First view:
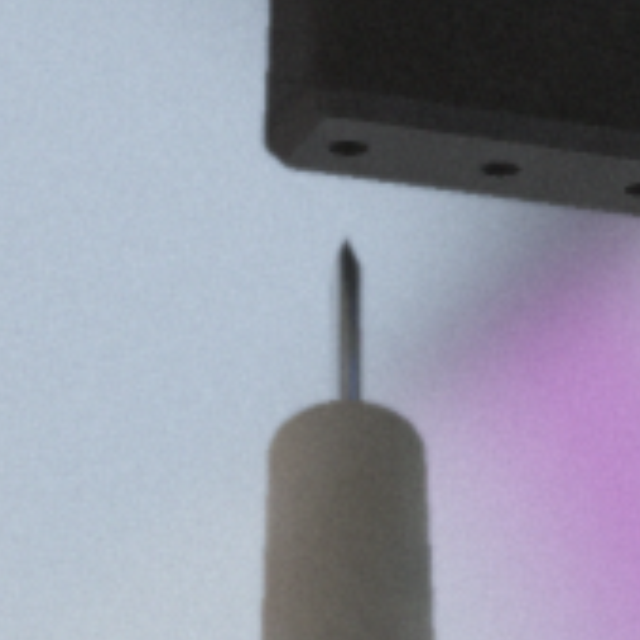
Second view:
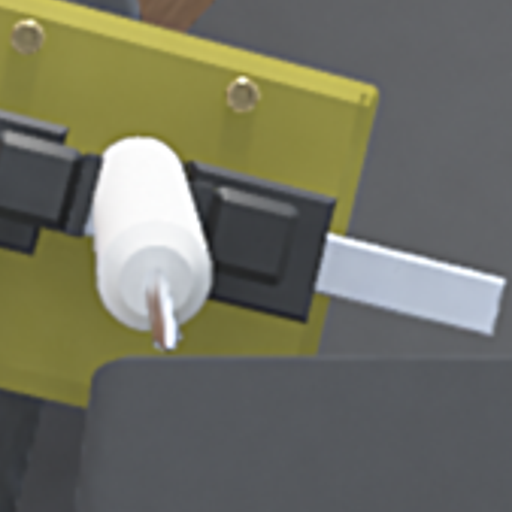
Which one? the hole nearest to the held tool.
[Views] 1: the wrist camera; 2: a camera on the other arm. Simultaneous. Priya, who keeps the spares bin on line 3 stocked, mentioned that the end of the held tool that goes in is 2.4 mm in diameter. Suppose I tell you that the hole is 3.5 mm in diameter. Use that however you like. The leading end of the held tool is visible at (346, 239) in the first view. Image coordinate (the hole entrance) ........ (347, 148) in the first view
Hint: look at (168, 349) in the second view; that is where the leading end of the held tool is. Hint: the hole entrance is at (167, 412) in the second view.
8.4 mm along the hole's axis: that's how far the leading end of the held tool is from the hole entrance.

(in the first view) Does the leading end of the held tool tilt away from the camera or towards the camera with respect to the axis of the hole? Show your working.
If it were straight, the held tool would be seen about 72° from end-on
It's seen about 39° from end-on
Its tail end leans 72 - 39 = 33° towards the camera, so its leading end points away from the camera
Answer: Away

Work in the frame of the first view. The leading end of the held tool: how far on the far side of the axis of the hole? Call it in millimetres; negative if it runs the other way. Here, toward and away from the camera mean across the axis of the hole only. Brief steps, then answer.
The first view: leading end at (346, 239), hole at (347, 148)
The second view: leading end at (168, 349), hole at (167, 412)
Let g be the gap along the axis, d the offset away from the first view's camera, and s the offset to the right in the first view
s ≈ 0.0 mm
In the first view it looks 7.1 mm out along the axis: 0.94 g + 0.34 d = 7.1
In the second view it looks 5.2 mm out along the axis: 0.78 g + 0.61 d - 0.12 s = 5.2
Solving: g = 8.3 mm, d = -2.1 mm
Answer: -2.1

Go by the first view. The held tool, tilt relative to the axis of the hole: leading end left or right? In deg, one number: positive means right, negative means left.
-1
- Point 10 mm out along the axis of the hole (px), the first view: (344, 266)
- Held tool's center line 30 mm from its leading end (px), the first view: (347, 521)
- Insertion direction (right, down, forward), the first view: [0.02, -0.92, 0.40]
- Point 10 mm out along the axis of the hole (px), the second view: (175, 317)
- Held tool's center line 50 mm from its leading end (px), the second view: (143, 215)
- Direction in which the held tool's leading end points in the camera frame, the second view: [0.15, 0.07, -0.99]
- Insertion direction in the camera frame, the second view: [0.00, 0.59, -0.81]
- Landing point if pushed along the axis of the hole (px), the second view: (160, 429)
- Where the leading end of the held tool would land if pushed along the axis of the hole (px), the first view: (348, 138)

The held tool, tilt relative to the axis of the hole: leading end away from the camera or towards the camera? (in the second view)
Towards

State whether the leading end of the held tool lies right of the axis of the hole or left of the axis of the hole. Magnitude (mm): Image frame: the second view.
Left, 0.4 mm
